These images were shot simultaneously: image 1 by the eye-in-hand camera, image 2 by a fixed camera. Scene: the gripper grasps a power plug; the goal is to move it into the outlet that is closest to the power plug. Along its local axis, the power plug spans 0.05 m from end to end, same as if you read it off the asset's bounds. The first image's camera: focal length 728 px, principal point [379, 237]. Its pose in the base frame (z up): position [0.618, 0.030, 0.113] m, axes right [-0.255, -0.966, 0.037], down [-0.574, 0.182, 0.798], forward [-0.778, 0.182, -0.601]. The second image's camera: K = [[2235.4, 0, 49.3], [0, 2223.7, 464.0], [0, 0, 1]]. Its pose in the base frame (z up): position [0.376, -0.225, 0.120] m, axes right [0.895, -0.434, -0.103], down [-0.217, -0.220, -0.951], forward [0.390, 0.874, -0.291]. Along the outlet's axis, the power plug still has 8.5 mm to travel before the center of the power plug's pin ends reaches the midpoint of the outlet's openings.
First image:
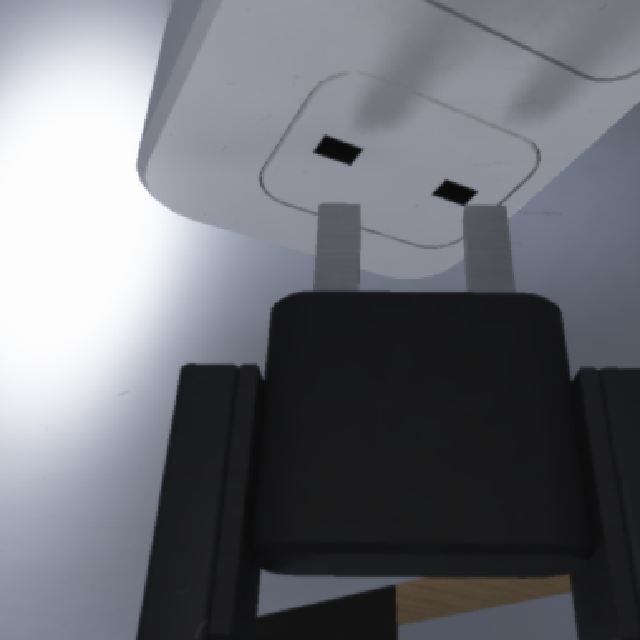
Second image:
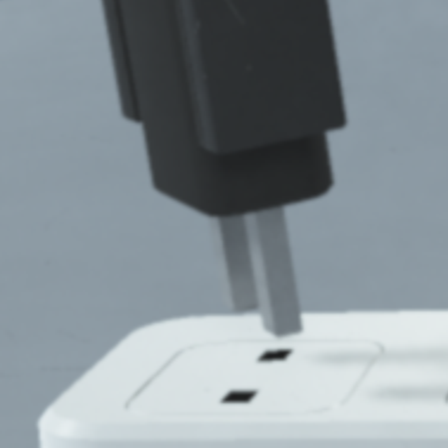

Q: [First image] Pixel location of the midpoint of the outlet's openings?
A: [398, 172]
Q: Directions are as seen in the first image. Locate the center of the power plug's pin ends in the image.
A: [412, 209]
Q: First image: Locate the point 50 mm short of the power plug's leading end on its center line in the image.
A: [419, 562]
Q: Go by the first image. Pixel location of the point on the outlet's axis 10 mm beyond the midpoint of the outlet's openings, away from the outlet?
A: [402, 221]
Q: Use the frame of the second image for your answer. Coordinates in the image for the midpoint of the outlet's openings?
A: [257, 375]
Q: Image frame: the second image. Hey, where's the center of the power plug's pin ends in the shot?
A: [262, 319]
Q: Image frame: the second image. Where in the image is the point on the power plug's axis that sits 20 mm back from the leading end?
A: [239, 183]
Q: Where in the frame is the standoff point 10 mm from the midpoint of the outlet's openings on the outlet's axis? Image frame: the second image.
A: [252, 308]
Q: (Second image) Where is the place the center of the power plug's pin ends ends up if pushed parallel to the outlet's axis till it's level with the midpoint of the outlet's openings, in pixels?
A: [266, 377]
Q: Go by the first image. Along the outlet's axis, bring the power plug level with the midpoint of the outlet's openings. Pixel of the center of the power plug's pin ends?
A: [408, 168]
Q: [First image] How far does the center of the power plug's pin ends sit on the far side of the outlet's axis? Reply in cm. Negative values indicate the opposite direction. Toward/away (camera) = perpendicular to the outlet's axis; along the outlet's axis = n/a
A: -0.08
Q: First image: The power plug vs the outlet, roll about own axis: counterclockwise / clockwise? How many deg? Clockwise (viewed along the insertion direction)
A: counterclockwise, 29 degrees
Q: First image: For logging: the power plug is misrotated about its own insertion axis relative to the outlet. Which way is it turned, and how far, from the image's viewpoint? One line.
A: counterclockwise 29 degrees
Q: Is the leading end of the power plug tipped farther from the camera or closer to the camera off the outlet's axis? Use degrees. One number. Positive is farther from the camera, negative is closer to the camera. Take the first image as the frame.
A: -4
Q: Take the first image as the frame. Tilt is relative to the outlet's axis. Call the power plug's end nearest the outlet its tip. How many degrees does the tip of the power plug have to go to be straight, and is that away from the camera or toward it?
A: 4°, away from the camera
